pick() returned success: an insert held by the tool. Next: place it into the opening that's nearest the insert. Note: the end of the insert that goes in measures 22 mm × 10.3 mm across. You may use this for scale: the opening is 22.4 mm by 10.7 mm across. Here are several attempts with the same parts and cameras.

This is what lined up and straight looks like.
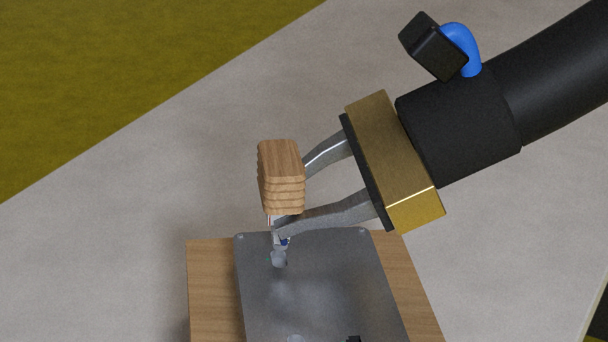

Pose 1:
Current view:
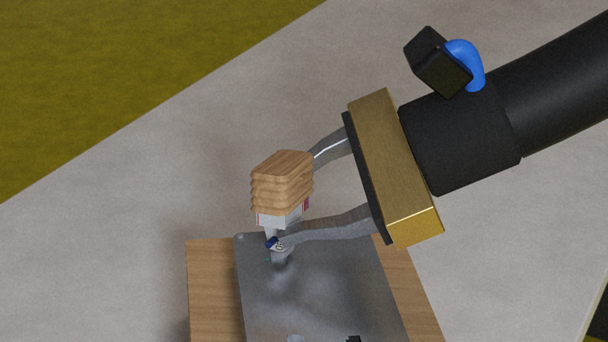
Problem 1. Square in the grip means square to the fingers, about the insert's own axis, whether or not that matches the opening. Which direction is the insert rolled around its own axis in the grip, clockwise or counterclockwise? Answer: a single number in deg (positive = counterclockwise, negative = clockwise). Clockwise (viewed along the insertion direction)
-31
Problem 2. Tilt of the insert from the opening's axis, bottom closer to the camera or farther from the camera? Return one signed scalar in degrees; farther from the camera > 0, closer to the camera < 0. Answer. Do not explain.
-9
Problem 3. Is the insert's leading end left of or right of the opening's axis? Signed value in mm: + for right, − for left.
2.9
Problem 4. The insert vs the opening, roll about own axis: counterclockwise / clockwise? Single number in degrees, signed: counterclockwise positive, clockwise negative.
-31
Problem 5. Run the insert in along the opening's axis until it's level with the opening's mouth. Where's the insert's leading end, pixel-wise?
(283, 258)
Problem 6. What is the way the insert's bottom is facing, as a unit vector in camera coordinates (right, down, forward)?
[0.00, 0.94, 0.35]

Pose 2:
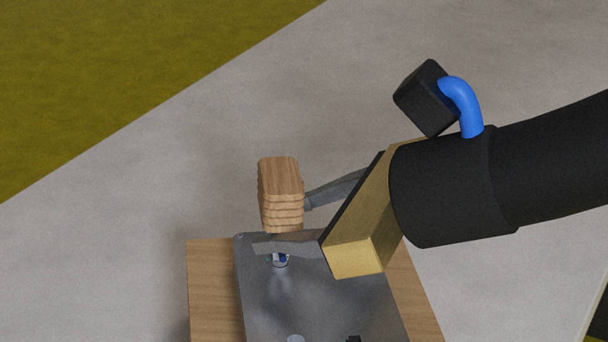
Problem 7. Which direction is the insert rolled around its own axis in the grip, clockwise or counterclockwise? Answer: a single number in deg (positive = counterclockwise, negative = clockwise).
28
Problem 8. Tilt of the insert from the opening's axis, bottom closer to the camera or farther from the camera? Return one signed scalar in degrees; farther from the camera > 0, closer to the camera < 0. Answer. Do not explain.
0
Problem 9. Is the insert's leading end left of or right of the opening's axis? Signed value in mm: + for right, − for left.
-0.1
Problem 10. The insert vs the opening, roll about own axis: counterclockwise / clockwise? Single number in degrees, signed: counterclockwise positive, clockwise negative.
-1
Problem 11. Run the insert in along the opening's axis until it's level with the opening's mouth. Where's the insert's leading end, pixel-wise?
(278, 258)
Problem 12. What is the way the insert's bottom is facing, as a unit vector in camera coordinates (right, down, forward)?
[-0.03, 0.87, 0.49]
